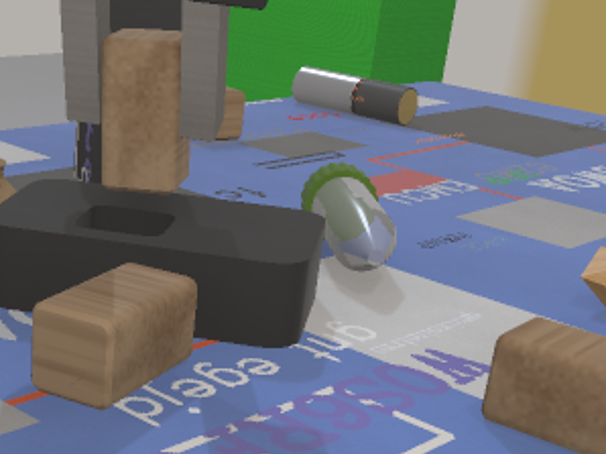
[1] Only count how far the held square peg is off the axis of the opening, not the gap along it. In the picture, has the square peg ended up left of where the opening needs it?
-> No
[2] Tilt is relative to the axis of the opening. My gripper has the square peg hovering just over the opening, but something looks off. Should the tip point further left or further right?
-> Further left.
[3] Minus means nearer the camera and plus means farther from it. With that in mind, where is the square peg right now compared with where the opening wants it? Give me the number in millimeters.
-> +19 mm
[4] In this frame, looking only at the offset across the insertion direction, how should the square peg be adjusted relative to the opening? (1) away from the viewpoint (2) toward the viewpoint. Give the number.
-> 2
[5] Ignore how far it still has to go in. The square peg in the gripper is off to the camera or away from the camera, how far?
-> Away from the camera, 19 mm.
